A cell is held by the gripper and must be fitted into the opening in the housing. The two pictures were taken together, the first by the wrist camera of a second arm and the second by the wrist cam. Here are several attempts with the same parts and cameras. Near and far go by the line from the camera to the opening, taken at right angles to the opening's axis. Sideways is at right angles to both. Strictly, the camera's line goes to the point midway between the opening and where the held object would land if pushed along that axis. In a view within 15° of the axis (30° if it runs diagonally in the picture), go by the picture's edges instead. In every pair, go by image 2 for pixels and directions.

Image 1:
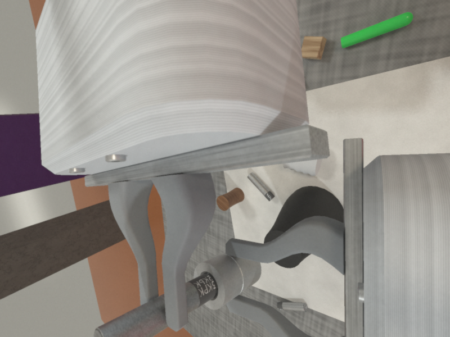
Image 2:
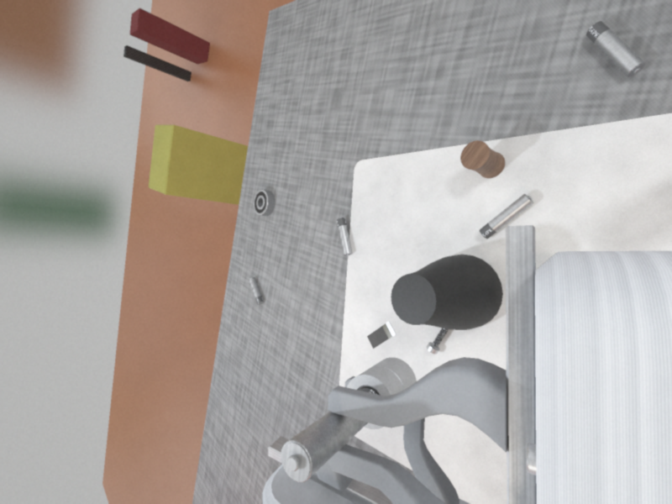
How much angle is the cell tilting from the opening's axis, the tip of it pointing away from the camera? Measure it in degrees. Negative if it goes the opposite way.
0

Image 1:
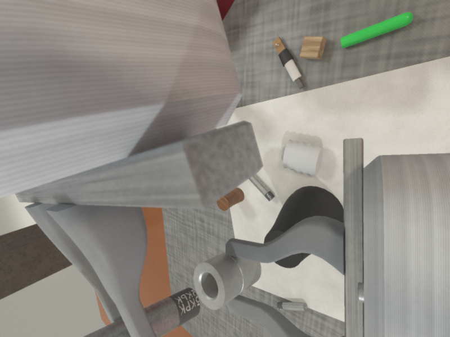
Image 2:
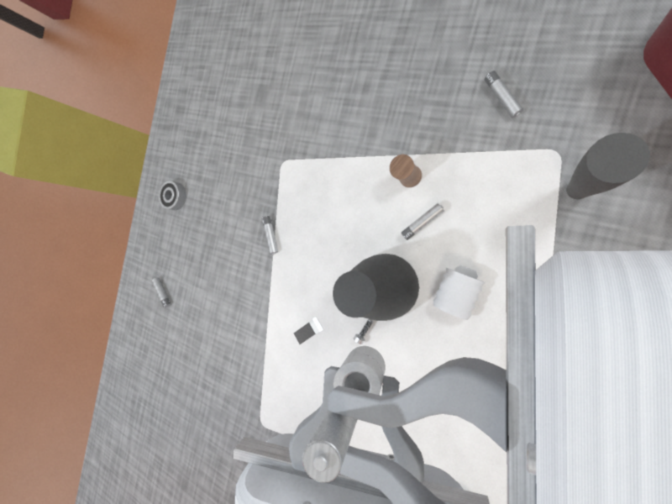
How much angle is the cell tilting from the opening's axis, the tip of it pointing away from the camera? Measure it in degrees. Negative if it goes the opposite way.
3

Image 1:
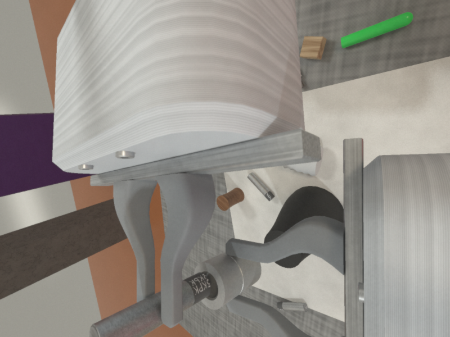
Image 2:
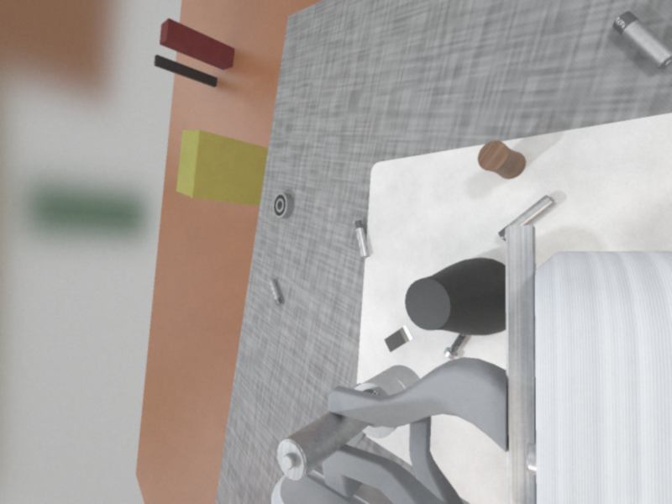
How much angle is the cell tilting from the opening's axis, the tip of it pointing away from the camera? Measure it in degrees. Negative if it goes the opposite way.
0

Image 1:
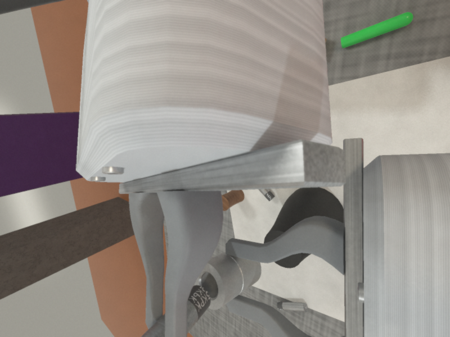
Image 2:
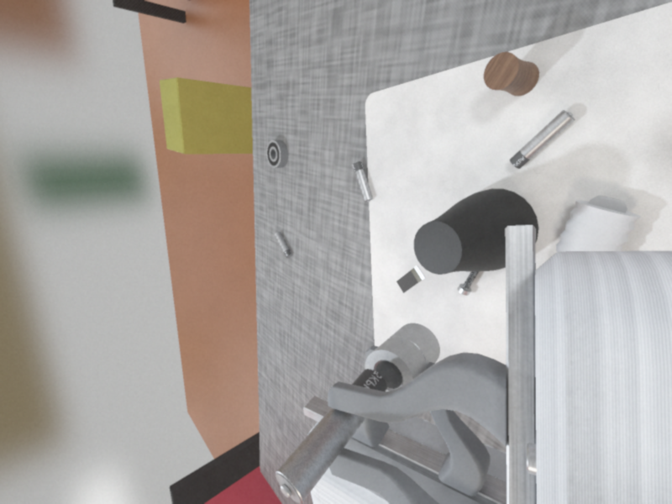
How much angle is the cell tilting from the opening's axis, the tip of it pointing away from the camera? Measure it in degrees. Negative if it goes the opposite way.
-14

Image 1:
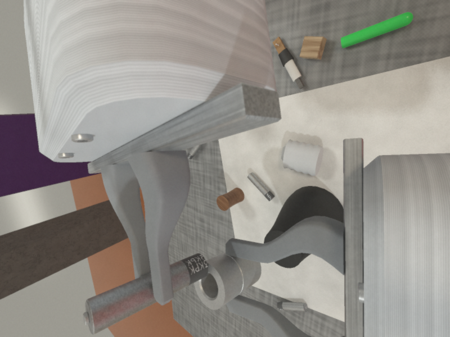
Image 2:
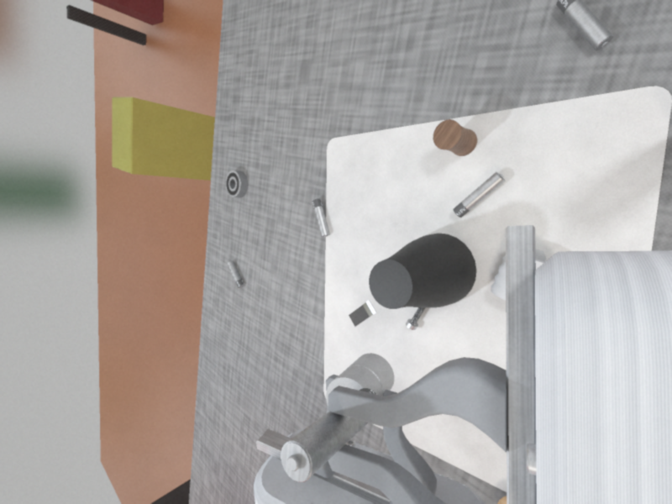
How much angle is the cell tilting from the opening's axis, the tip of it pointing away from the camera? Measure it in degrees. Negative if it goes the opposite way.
3

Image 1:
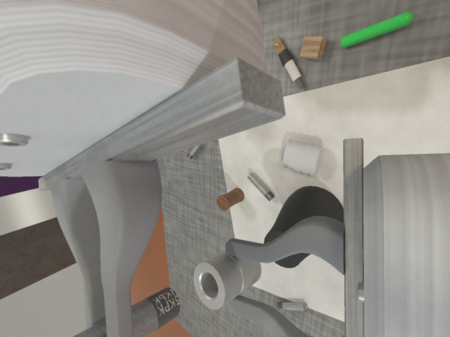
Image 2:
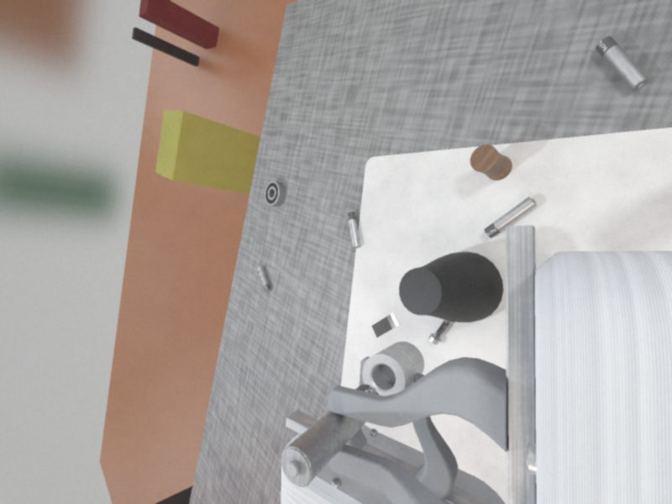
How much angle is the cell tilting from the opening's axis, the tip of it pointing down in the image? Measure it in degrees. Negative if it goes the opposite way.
-4
